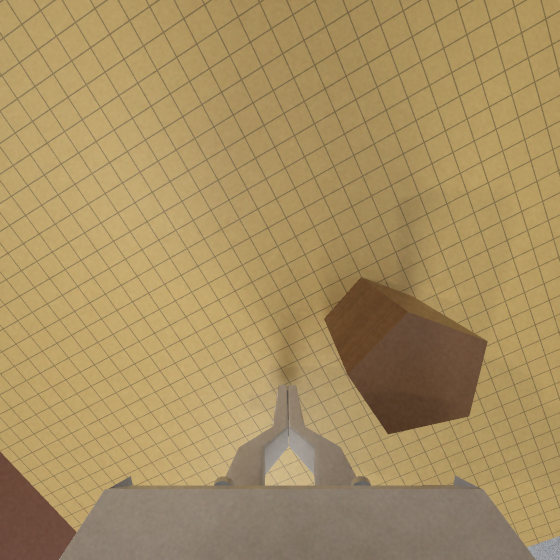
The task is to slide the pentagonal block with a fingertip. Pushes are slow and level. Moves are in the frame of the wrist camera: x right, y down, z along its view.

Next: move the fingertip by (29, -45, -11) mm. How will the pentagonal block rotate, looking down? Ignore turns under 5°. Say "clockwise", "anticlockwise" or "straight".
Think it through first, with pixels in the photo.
The push goes from (287, 394) to (357, 300).
In the photo, it goes mostly up.
The center of mass is at (389, 343). Projected to the push's height, it's at (374, 325).
The push's line passes left of the center of mass.
Pushing up, left of the center of mass, turns it clockwise.
Answer: clockwise

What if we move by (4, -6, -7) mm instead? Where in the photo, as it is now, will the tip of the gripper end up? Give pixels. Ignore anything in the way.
(297, 388)
